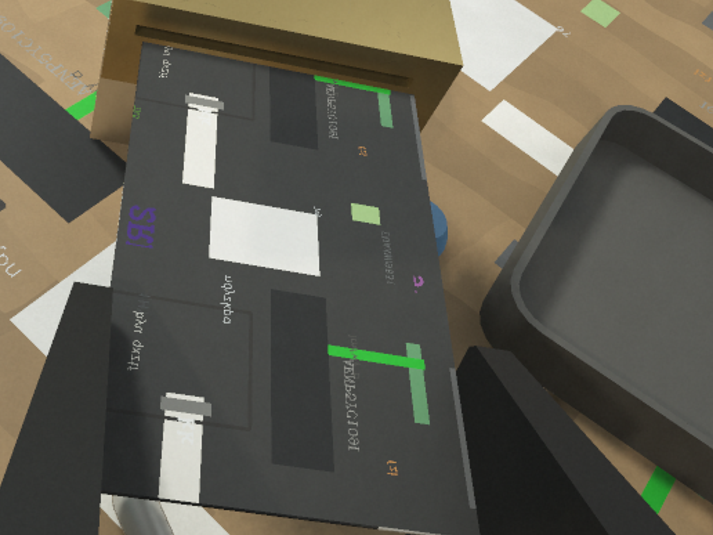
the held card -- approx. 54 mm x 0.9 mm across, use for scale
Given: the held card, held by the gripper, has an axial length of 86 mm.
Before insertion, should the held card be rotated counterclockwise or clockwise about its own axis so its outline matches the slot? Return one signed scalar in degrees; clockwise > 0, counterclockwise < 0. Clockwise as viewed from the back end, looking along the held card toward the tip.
0
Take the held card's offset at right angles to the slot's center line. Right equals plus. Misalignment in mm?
0.7 mm
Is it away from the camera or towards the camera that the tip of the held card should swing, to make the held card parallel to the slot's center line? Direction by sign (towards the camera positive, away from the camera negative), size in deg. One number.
0
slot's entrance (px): (276, 57)
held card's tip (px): (280, 69)
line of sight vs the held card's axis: 42°
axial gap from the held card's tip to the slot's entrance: 3.4 mm
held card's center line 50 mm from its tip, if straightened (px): (285, 288)
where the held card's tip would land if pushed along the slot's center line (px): (280, 57)
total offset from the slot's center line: 0.7 mm
